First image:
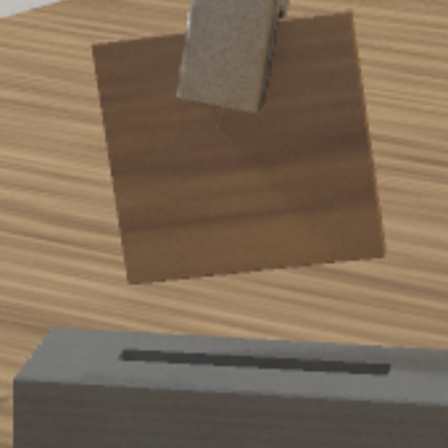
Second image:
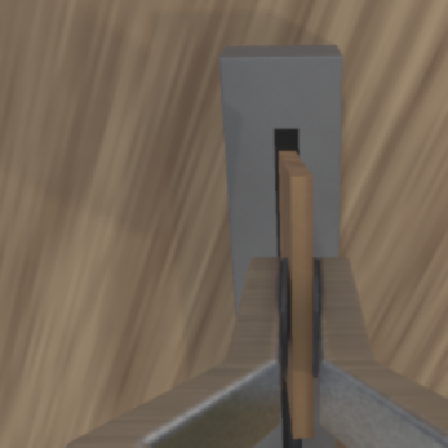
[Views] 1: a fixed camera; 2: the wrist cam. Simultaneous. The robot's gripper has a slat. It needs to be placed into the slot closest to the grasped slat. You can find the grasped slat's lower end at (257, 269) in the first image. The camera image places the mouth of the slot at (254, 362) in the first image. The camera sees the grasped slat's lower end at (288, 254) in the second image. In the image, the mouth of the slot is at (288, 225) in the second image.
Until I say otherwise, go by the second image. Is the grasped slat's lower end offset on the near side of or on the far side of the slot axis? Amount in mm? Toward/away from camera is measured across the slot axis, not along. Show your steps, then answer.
The second image: leading end at (288, 254), slot at (288, 225)
The first image: leading end at (257, 269), slot at (254, 362)
Let g be the gap along the axis, d the offset away from the second image's camera, and s the offset to the right in the second image
s ≈ -0.1 mm
In the second image it looks 6.4 mm out along the axis: 0.36 g + 0.93 d = 6.4
In the first image it looks 16.1 mm out along the axis: 0.94 g - 0.05 d + 0.33 s = 16.1
Solving: g = 17.2 mm, d = 0.2 mm
Final answer: Far side, 0.2 mm
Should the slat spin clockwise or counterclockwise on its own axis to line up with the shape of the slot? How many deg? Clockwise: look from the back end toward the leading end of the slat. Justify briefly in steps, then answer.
Across its leading end, its midline runs from (280, 254) to (296, 254)
Matched to the slot, that would run from (280, 254) to (296, 253)
So it's rolled about 1° clockwise
Final answer: Counterclockwise, 1°
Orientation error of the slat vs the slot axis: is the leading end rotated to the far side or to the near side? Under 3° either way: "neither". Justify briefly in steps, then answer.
If it were straight, the slat would be seen about 23° from end-on
It's seen about 14° from end-on
Its back end leans 23 - 14 = 9° to the near side, so its leading end points to the far side
Final answer: Far side
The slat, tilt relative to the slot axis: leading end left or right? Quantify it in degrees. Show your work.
Leading end at (288, 254)
30 mm back along its center line: (297, 292)
If it were straight, that would be at (289, 318)
The difference has a component of 8.2 px right
At about 5.38 px/mm, that's 8.2 / 5.38 = 1.5 mm
Its back end leans asin(1.5 / 30) = 3° that way, so its leading end points left
Final answer: Left, 3°
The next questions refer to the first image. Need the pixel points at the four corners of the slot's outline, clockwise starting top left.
(123, 348), (391, 364), (388, 375), (116, 360)
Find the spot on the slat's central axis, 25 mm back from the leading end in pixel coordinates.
(236, 129)
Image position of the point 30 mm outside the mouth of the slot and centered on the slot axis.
(256, 197)
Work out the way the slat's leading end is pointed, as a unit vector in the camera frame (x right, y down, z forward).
[0.14, 0.98, 0.10]
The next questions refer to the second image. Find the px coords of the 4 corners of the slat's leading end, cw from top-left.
(278, 151), (295, 151), (297, 347), (282, 348)
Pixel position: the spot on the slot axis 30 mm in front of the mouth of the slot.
(289, 277)
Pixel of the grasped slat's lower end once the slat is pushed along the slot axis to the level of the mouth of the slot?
(287, 226)
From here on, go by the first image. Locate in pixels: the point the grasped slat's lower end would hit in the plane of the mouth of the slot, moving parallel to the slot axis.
(255, 362)
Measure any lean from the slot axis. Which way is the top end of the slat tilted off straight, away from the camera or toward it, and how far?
Away from the camera, 4 degrees
